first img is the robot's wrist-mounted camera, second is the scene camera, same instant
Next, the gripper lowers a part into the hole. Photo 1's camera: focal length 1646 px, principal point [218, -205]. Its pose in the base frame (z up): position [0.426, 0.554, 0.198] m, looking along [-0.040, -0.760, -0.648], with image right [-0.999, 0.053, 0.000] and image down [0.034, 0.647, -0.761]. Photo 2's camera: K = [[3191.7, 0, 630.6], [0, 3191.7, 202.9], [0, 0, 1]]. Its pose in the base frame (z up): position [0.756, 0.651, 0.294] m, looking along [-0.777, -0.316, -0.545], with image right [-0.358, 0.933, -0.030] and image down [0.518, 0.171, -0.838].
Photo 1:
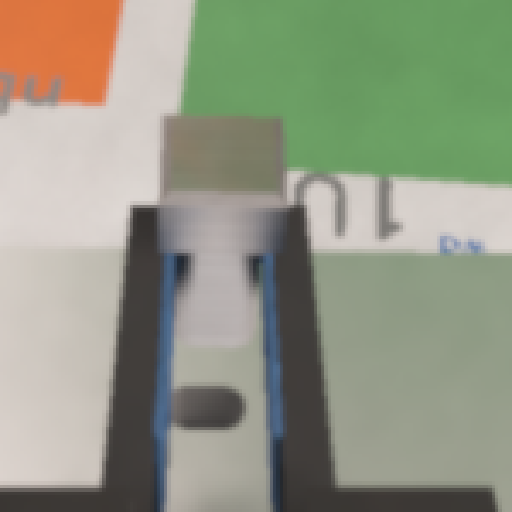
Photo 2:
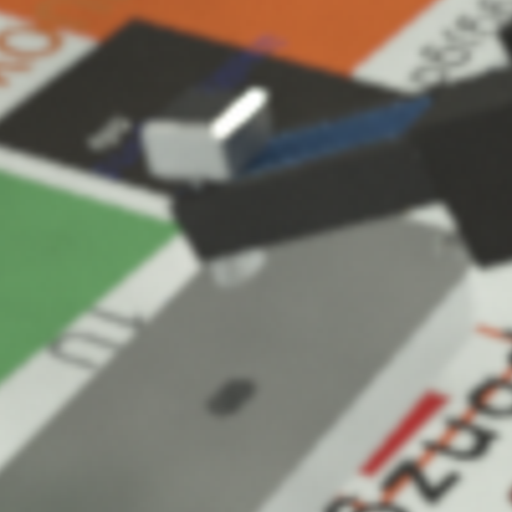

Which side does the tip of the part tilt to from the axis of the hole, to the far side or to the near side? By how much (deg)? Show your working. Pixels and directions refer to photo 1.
If it were straight, the part would be seen about 32° from end-on
It's seen about 40° from end-on
Its back end leans 40 - 32 = 8° to the far side, so its tip points to the near side
So: 8° to the near side
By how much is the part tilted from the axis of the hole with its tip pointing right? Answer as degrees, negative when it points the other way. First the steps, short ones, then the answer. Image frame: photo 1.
Tip at [214, 328]
20 mm back along its center line: [221, 199]
If it were straight, that would be at [213, 221]
The difference has a component of 7.7 px right
At about 9.66 px/mm, that's 7.7 / 9.66 = 0.8 mm
Its back end leans asin(0.8 / 20) = 2° that way, so its tip points left
So: -2
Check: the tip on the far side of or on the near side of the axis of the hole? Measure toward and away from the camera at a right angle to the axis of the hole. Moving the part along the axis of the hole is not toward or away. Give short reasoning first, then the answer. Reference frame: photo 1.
Photo 1: tip at [214, 328], hole at [205, 407]
Photo 2: tip at [240, 270], hole at [231, 396]
Let g be the gap along the axis, d the offset away from photo 1's camera, and s the offset to the right in photo 1
s ≈ 1.1 mm
In photo 1 it looks 8.2 mm out along the axis: 0.49 g + 0.87 d = 8.2
In photo 2 it looks 18.0 mm out along the axis: 0.81 g + 0.32 d + 0.49 s = 18.0
Solving: g = 22.9 mm, d = -3.5 mm
So: near side
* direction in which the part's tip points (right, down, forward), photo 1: [-0.04, 0.84, 0.53]
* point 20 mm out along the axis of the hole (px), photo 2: [217, 286]
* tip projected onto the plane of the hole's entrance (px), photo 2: [255, 398]
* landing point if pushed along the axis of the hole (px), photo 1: [214, 434]
